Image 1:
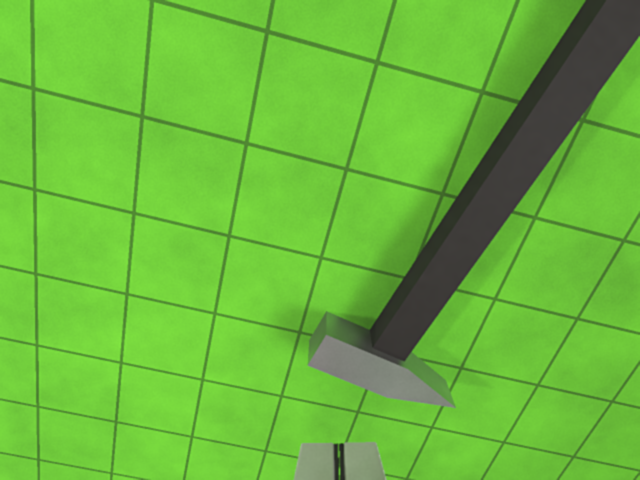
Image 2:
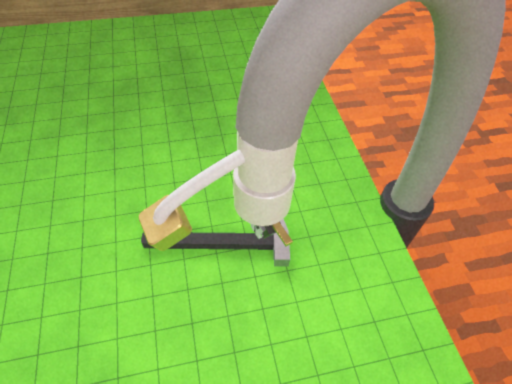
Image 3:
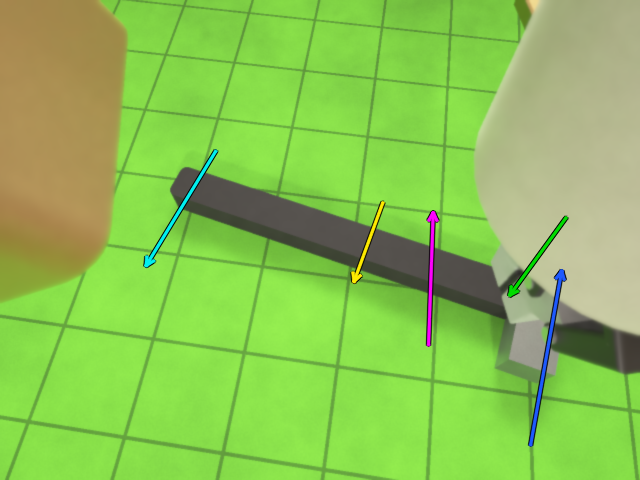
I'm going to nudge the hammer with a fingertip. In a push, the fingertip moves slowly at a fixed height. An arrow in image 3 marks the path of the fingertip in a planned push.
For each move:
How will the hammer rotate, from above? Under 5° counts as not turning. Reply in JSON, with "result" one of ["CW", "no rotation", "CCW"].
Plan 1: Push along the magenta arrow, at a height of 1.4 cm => {"result": "CW"}
